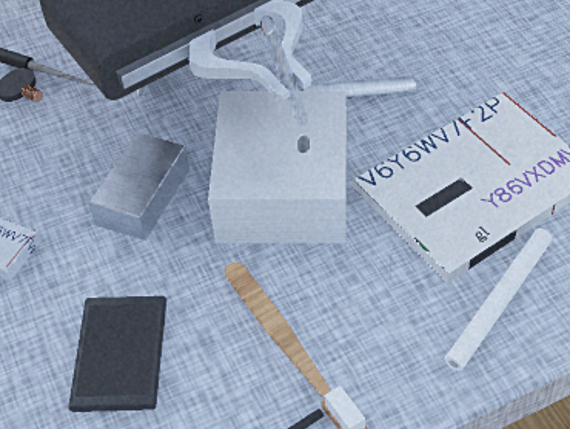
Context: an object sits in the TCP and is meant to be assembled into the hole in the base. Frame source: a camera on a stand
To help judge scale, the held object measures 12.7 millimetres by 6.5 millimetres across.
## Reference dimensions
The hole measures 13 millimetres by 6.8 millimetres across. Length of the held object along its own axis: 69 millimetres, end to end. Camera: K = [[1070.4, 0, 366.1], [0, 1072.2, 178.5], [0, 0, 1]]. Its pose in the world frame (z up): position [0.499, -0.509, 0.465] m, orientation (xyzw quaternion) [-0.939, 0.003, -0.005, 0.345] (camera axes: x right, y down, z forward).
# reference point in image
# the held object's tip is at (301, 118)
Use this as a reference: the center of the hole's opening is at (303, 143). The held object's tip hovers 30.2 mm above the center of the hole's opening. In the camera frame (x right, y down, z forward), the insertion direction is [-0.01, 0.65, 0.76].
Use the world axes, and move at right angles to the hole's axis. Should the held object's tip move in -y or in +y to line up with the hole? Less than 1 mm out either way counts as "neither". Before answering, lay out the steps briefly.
Move right ≈ 0.1 mm, along [1.00, 0.07, 0.00]
Move away from the camera ≈ 10.3 mm, along [-0.07, 1.00, 0.00]
y: 0.1 × 0.07 + 10.3 × 1.0 = 10.3 mm
Answer: +y
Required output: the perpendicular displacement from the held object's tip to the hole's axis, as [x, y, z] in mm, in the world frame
[-0.6, 10.3, 0.0]
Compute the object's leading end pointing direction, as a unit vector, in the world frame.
[0.19, 0.07, -0.98]
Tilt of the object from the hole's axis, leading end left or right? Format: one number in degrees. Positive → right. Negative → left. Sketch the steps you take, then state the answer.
Leading end at (301, 118)
50 mm back along its center line: (277, 52)
If it were straight, that would be at (297, 45)
The difference has a component of 20.5 px left
At about 2.11 px/mm, that's 20.5 / 2.11 = 9.7 mm
Its top leans asin(9.7 / 50) = 11° that way, so its leading end points right
Answer: +11
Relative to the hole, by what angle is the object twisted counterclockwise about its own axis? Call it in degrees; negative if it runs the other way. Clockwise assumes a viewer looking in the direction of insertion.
+12
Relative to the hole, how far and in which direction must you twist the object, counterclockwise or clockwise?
Twist it 12° clockwise.
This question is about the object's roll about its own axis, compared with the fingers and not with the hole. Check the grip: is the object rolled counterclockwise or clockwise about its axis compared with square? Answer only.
clockwise
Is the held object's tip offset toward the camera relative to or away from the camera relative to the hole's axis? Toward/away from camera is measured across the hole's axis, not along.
toward
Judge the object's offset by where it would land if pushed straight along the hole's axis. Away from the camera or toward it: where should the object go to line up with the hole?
Away from it
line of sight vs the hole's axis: 42°
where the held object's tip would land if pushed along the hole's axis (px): (303, 157)
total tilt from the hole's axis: 12°
